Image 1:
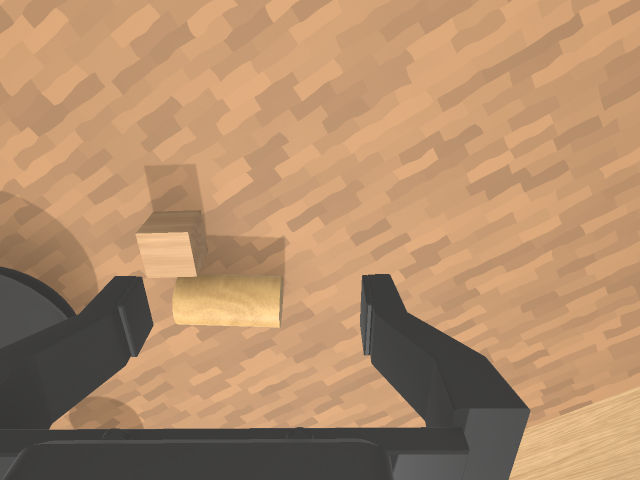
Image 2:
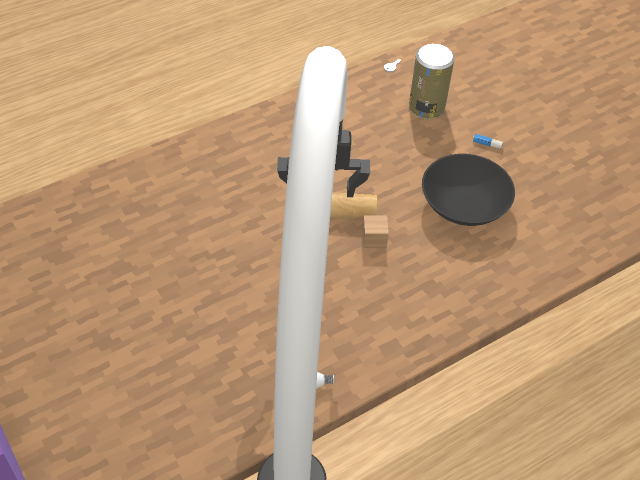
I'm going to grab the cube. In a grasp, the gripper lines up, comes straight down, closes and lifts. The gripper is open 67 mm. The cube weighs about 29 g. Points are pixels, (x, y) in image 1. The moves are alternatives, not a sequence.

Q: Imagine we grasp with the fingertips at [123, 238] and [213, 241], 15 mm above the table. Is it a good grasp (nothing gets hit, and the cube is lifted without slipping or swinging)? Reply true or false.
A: true

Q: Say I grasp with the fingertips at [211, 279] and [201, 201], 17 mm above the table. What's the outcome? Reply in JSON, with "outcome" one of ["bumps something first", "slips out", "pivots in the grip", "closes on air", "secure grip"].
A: {"outcome": "bumps something first"}

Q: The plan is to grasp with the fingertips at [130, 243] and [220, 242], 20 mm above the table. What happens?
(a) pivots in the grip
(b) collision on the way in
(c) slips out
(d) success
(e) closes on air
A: d

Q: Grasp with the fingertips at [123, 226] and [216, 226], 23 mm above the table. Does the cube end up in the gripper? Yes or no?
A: Yes

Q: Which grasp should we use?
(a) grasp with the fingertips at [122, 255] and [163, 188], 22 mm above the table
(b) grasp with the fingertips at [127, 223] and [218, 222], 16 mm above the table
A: (b)

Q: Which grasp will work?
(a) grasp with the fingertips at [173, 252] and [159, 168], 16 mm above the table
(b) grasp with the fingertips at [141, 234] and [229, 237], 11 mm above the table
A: (b)

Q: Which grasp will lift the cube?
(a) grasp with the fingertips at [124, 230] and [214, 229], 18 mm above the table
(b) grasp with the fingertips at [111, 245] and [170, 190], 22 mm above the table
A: (a)
